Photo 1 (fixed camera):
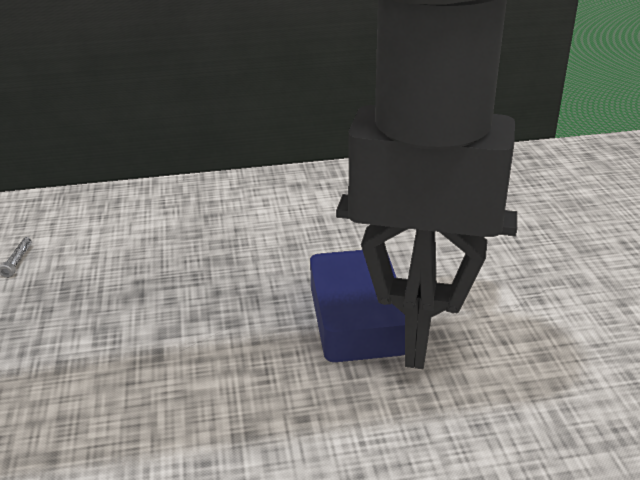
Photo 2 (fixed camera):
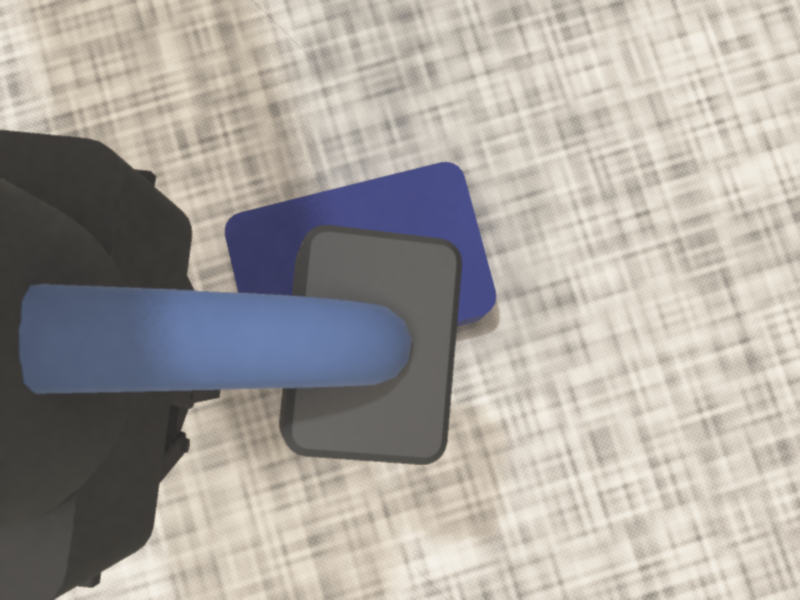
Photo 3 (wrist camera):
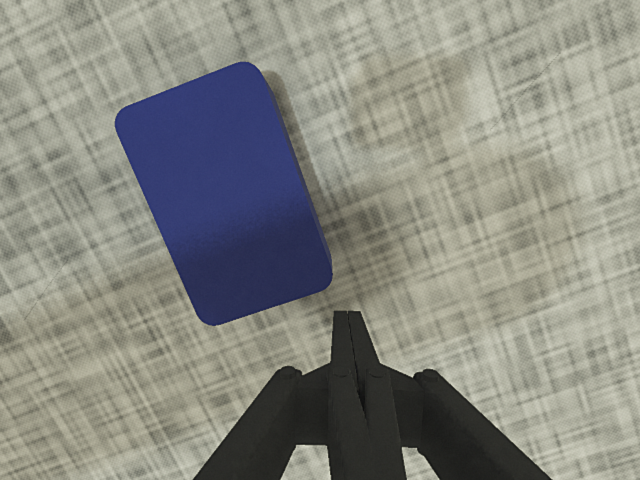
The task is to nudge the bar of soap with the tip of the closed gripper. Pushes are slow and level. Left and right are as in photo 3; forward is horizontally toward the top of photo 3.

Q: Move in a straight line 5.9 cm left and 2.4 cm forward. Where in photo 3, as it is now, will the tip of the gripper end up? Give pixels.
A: [212, 276]

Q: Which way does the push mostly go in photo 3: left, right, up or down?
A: left

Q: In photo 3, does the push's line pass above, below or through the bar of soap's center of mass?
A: Below it

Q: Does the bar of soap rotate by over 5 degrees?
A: Yes.
